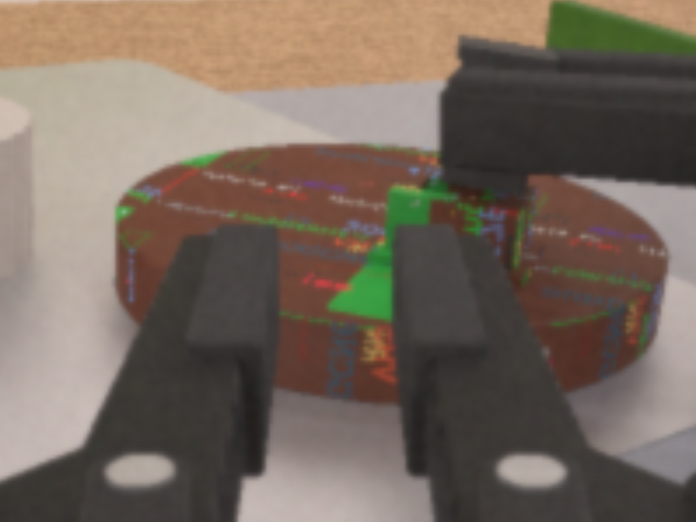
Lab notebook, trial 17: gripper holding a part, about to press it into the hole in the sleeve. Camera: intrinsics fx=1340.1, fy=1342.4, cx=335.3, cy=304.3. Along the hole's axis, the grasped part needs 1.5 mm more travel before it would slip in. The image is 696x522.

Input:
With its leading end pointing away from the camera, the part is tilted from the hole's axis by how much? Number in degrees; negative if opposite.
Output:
0
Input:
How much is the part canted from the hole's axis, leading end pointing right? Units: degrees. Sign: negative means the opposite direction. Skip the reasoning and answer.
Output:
-4
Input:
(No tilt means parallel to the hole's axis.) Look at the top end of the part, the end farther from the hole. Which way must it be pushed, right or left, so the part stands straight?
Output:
Left
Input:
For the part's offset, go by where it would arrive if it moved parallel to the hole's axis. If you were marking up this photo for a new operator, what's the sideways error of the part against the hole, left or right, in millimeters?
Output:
Right, 2.6 mm
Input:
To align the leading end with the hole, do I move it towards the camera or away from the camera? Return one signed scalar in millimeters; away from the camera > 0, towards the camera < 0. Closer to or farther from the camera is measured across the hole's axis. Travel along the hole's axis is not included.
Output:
1.0
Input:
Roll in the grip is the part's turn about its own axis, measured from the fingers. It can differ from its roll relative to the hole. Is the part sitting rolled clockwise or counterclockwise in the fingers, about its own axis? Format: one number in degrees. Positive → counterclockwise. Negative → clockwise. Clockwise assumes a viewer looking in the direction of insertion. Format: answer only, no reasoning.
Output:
14
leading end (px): [482, 183]
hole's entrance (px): [464, 189]
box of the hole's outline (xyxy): [416, 176, 511, 202]
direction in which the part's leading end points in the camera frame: [-0.14, 0.91, 0.39]
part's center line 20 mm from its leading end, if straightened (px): [496, 54]
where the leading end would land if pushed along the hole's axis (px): [481, 192]
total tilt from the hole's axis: 4 degrees
